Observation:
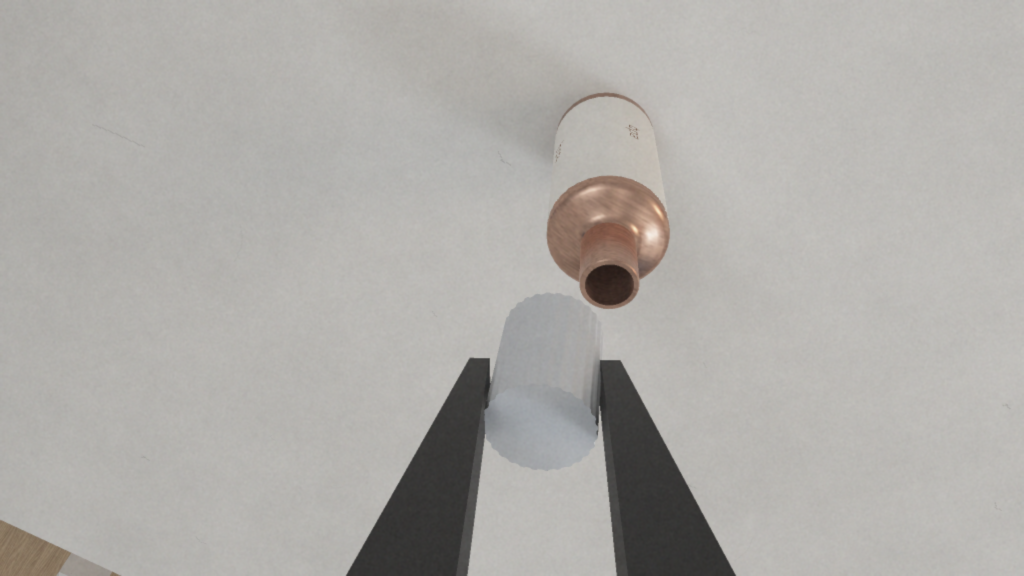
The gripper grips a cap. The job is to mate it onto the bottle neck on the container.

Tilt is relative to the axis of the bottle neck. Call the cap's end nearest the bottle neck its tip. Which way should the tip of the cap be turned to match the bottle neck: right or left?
Left

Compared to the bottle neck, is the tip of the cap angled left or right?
Right.

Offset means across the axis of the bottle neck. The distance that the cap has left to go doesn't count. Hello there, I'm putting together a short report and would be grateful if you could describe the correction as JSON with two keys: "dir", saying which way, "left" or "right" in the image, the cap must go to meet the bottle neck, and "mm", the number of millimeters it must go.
{"dir": "right", "mm": 12}

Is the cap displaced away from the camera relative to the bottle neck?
No

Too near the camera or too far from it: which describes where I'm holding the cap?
Too near the camera.

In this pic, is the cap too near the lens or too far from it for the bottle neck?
Too near
